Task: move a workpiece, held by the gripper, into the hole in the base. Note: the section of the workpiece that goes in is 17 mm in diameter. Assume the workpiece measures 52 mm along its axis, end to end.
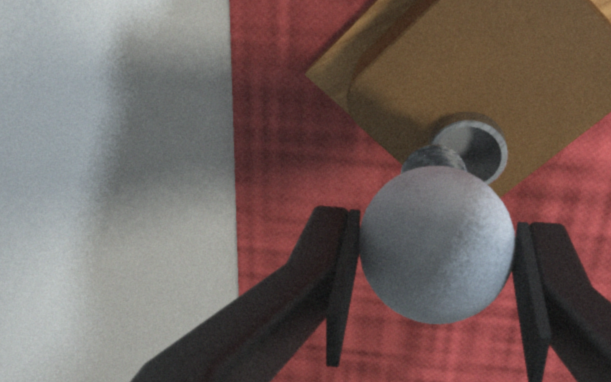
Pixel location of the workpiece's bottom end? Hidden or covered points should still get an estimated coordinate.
[433, 174]

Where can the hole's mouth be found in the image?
[467, 156]

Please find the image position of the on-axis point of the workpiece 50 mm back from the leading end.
[437, 279]

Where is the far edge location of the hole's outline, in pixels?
[468, 185]

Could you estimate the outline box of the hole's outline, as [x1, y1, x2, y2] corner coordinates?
[434, 126, 501, 185]

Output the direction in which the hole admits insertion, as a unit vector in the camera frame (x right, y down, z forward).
[0.09, -0.44, 0.89]

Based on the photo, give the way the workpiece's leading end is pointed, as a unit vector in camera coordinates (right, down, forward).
[0.07, -0.33, 0.94]

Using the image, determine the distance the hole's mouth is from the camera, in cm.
18.9 cm

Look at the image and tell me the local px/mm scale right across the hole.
3.7

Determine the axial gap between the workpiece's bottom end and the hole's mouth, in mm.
17.2 mm

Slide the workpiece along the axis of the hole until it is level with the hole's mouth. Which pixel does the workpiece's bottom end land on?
[434, 143]

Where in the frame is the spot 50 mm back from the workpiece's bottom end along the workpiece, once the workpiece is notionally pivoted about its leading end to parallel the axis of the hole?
[431, 306]

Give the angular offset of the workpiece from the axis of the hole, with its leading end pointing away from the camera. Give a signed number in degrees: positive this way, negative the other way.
7

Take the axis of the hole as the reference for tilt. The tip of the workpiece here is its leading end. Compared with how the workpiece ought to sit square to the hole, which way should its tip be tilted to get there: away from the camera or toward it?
Toward it

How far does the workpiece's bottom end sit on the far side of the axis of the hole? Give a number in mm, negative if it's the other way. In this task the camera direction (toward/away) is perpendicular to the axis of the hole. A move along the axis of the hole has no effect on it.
-4.3

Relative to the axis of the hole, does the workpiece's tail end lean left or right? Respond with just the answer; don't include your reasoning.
Right

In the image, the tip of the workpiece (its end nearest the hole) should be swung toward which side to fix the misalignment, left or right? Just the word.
right
